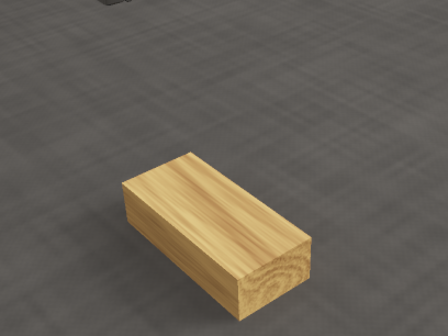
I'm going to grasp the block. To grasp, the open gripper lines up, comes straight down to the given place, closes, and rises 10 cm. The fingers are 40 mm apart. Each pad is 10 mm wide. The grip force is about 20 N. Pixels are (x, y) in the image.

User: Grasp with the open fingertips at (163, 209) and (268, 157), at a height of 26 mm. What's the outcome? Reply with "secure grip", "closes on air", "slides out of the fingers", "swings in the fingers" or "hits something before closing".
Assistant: closes on air
